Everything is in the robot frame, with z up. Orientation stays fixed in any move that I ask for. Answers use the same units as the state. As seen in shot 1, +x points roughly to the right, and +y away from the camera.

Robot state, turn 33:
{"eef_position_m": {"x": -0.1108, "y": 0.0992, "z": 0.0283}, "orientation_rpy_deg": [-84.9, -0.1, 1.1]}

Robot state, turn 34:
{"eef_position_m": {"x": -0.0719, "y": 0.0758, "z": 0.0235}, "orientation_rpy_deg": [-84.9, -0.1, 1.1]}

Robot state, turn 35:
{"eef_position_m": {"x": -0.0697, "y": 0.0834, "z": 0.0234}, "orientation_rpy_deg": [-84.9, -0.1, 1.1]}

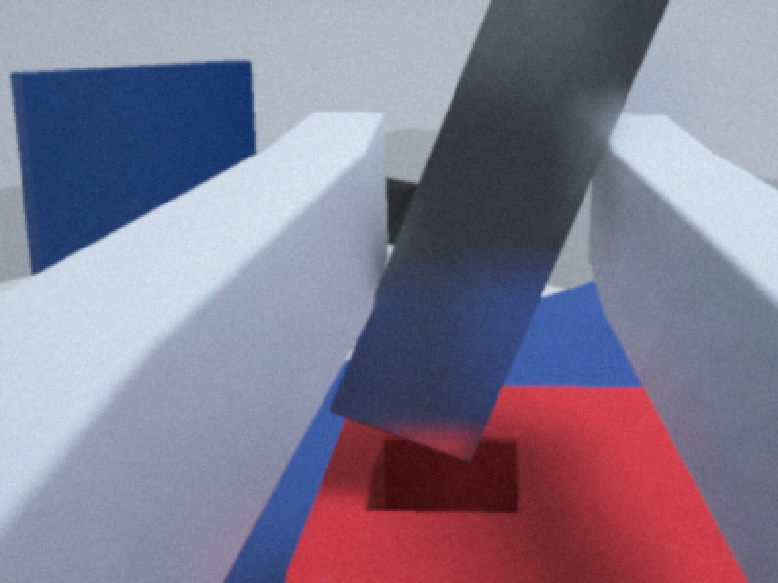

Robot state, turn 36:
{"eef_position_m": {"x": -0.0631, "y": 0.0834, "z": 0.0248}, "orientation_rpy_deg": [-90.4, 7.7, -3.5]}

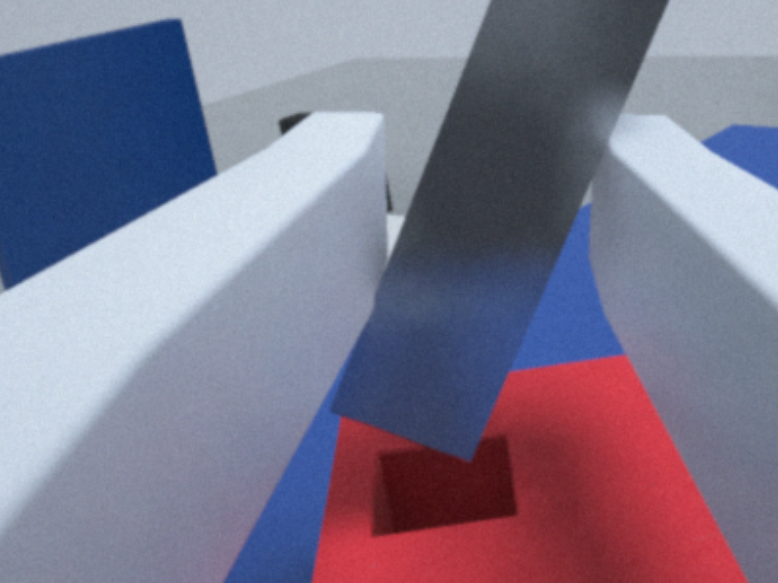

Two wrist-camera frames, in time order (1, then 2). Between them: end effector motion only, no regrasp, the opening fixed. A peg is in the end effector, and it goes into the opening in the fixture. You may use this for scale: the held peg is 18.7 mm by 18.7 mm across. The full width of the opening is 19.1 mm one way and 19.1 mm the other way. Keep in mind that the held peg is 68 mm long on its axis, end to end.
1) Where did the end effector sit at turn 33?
{"x": -0.1108, "y": 0.0992, "z": 0.0283}
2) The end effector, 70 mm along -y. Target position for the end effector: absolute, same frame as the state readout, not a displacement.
{"x": -0.0631, "y": 0.0134, "z": 0.0248}
